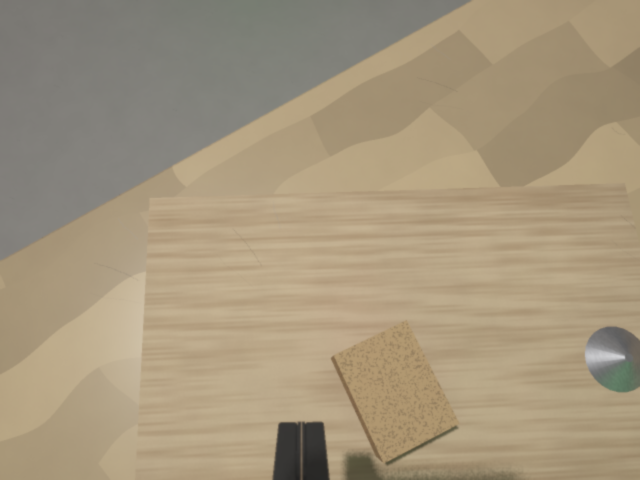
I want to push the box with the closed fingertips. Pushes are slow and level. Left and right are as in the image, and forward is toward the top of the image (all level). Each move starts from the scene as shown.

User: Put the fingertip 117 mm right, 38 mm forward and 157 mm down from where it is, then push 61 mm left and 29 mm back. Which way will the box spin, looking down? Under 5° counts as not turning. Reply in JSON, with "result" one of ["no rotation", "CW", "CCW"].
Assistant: {"result": "CW"}

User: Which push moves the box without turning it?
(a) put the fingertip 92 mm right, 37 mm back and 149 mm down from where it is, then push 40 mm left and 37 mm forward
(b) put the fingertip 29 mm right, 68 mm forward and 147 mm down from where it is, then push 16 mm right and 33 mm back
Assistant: (b)

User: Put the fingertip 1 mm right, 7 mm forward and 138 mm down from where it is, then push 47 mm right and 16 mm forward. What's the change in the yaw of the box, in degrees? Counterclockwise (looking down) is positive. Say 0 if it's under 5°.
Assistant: -26

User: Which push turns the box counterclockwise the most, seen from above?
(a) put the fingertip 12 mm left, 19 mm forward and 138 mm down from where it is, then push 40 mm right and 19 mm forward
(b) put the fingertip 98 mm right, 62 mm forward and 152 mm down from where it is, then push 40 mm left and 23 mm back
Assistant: (b)
